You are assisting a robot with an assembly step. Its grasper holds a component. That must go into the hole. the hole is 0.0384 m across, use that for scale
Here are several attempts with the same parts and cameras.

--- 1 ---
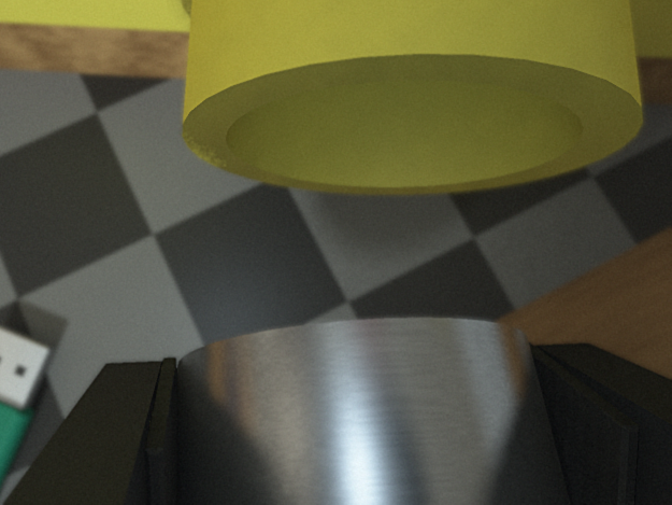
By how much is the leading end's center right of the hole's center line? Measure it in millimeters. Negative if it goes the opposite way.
-5.1
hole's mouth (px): (392, 147)
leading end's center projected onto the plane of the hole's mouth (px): (347, 155)

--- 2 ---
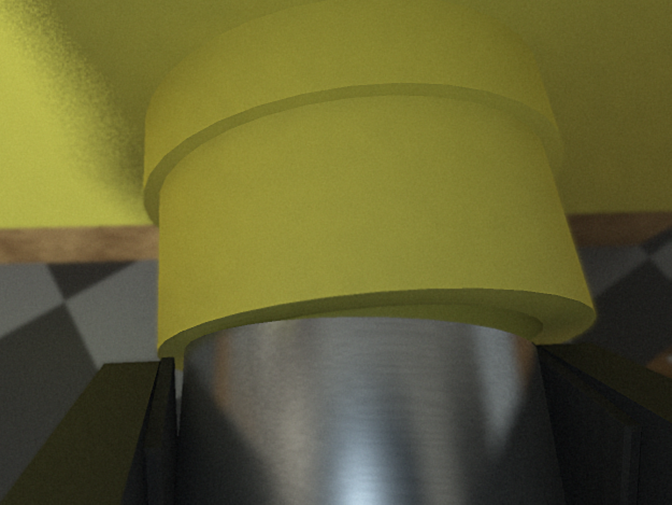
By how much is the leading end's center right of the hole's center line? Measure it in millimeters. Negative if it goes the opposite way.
-1.6
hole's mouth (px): (365, 348)
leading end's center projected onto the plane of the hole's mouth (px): (350, 344)

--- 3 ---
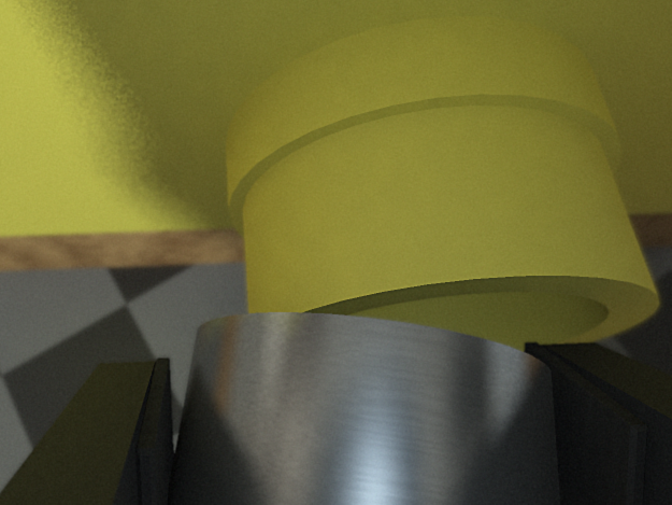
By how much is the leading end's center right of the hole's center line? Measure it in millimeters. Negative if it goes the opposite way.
-9.3
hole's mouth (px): (439, 338)
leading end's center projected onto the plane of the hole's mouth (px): (357, 325)

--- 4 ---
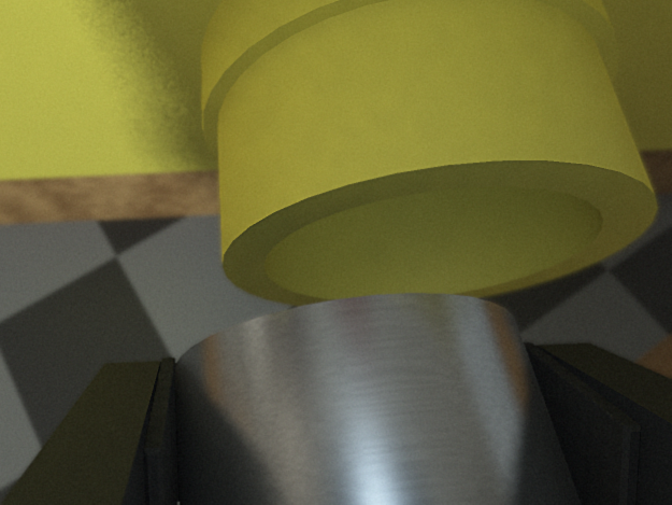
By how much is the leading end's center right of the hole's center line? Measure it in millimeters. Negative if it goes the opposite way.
-11.0
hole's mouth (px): (423, 257)
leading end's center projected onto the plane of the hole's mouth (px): (330, 263)

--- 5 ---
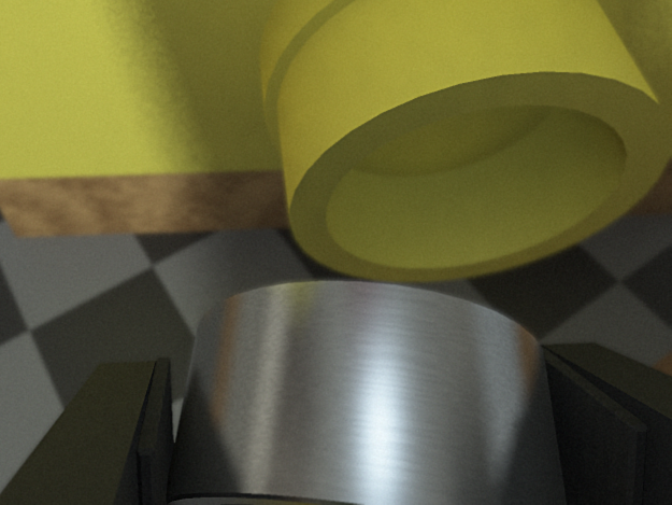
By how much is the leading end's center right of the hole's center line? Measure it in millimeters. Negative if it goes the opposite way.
-17.0
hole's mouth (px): (468, 202)
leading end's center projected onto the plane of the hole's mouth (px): (334, 204)

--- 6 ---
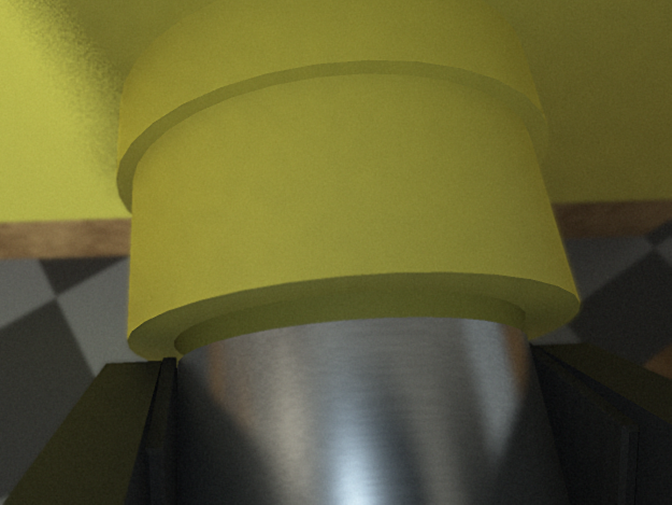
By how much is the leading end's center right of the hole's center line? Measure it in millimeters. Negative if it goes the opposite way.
0.0
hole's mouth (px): (343, 339)
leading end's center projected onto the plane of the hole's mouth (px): (343, 339)

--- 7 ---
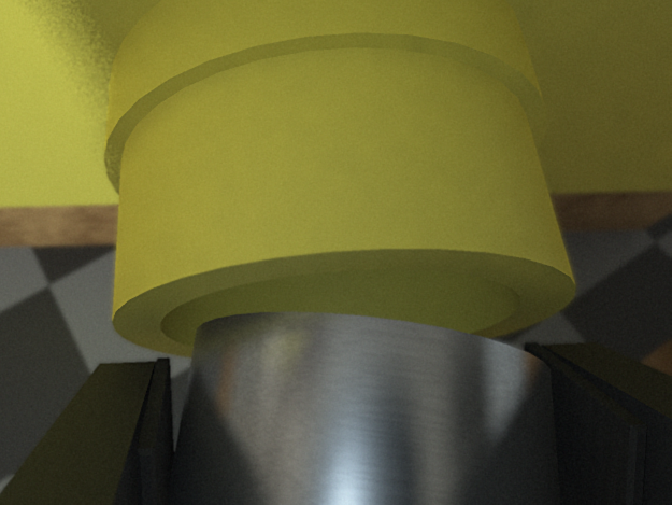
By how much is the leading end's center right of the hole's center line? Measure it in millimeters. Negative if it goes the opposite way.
2.5
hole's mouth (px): (334, 324)
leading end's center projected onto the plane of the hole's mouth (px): (357, 327)

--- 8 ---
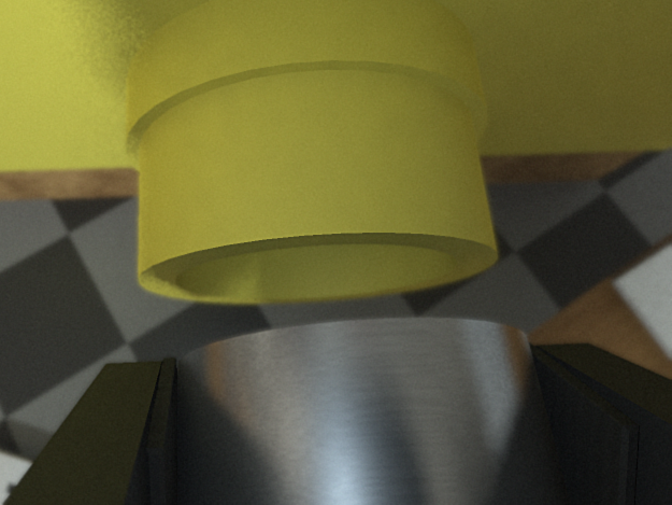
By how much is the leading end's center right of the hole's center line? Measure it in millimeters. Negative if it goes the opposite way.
3.1
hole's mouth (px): (313, 277)
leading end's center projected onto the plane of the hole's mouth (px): (336, 255)
